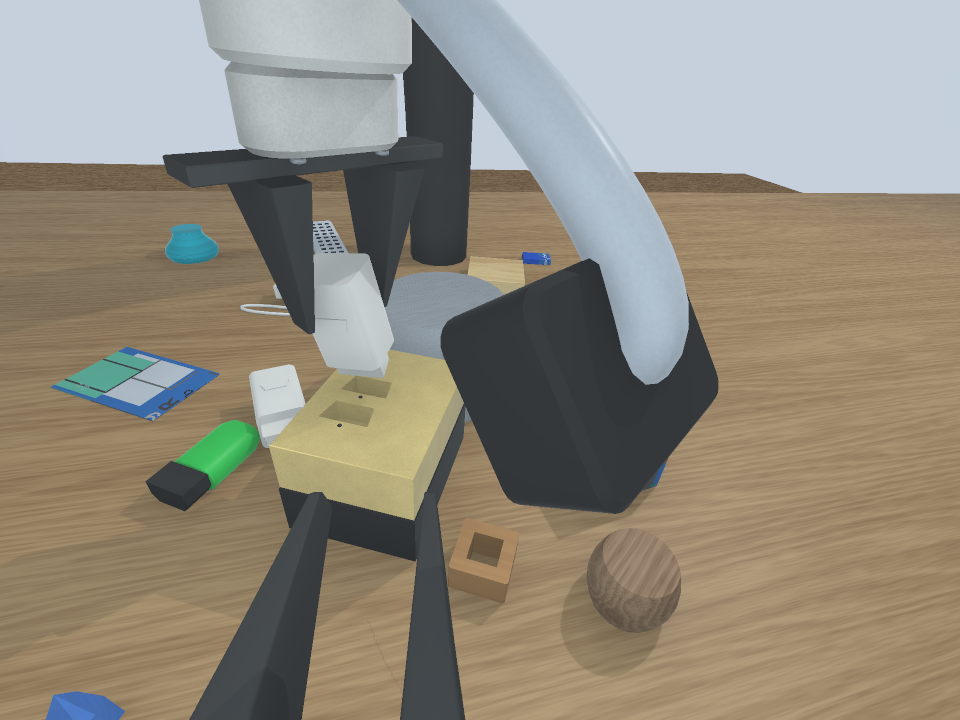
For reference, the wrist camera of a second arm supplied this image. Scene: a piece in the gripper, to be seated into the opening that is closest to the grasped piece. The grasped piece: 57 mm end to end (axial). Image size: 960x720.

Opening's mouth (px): (368, 386)
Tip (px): (366, 367)
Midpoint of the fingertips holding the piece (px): (342, 316)
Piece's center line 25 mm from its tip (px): (352, 328)
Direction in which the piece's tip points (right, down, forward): [0.10, 0.74, 0.67]
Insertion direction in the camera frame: [-0.07, 0.83, 0.56]
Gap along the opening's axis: 10.3 mm
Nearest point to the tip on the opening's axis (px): (367, 369)
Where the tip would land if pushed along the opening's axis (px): (368, 384)
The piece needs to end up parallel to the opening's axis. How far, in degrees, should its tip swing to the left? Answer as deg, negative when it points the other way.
11
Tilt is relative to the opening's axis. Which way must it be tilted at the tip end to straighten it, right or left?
left
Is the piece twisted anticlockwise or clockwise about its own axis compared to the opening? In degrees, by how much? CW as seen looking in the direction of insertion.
0°
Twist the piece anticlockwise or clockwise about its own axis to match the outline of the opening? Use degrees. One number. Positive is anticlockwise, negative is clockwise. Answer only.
0
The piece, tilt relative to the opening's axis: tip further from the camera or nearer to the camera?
Further
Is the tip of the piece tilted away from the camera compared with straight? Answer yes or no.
yes
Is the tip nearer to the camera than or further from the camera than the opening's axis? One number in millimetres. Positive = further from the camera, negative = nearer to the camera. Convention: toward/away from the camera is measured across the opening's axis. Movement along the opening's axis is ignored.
1.9
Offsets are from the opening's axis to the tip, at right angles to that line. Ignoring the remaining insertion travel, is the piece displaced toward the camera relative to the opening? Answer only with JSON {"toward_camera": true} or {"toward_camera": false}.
{"toward_camera": false}
